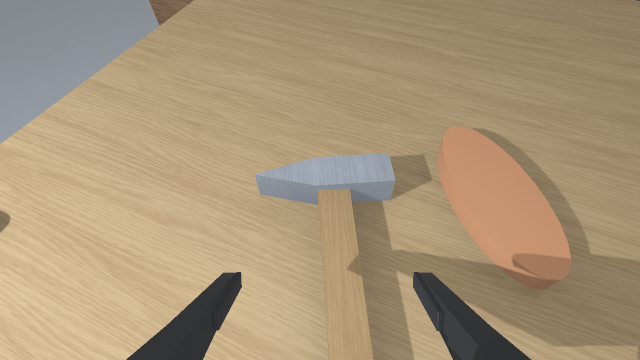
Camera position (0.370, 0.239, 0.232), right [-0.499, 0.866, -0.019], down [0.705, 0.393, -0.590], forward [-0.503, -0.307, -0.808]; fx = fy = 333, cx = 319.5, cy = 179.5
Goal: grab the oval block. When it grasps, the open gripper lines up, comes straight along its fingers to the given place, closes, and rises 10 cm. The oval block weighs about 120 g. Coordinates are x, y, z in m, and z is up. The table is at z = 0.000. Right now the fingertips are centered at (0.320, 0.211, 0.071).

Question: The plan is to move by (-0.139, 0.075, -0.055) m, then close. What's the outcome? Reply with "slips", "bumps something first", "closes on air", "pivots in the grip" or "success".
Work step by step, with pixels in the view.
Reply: Open fingertips: (446, 196) and (557, 196)
Their height above the table: 0.017 m
Way in: clear.
The fingers overlap it by 0.007 m from their tips.
Width at the pads: 0.063 m
Once gripped, the pads press on it about 10° from head-on.
Weight: about 120 g
Center of mass: (493, 197)
The pads can hold that.
Answer: success

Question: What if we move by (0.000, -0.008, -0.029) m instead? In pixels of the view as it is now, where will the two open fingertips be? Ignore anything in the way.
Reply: (240, 289) and (388, 289)

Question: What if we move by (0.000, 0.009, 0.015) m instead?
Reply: (251, 277) and (439, 277)

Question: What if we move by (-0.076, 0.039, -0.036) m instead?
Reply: (371, 228) and (500, 227)

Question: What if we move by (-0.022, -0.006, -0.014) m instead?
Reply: (261, 249) and (411, 249)

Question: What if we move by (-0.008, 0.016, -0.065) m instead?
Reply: (289, 315) and (419, 315)

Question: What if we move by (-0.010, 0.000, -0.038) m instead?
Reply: (265, 287) and (405, 287)

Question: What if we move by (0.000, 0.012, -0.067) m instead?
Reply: (277, 324) and (408, 324)

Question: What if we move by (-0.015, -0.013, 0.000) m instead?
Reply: (240, 242) and (400, 241)
